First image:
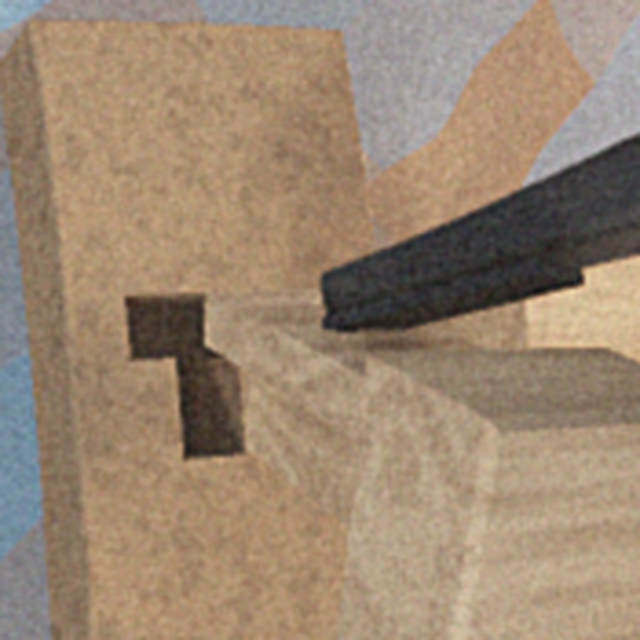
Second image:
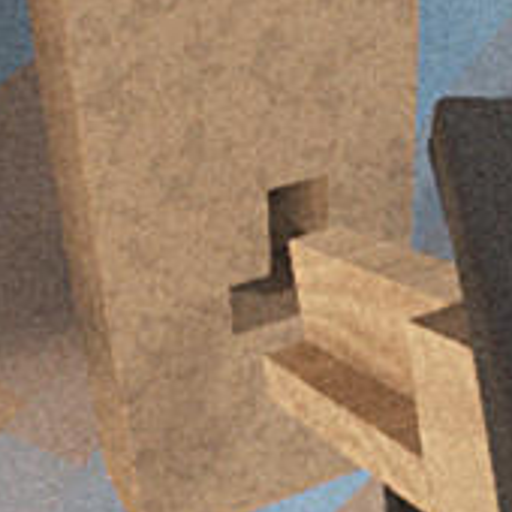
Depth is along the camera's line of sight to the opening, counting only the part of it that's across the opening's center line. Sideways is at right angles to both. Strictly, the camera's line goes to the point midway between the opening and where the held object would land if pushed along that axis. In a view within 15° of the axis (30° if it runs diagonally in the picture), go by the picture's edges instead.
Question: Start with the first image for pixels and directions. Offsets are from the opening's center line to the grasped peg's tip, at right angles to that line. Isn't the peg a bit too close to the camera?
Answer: No

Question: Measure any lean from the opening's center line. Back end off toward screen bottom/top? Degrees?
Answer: Toward screen bottom, 18°

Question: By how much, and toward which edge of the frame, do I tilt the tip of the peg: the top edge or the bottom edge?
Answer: 18° toward the bottom edge

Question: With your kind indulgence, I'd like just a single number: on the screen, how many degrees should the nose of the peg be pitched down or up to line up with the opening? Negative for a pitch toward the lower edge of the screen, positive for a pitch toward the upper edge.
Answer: -18°
